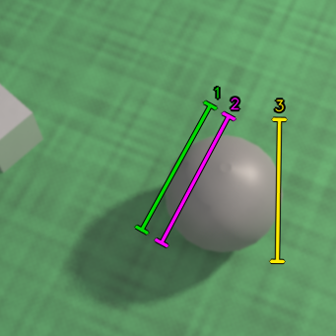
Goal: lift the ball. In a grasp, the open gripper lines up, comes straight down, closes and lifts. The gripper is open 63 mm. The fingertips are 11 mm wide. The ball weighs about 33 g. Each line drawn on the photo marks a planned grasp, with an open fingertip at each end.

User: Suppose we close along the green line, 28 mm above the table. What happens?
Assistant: It slips out as the fingers close.
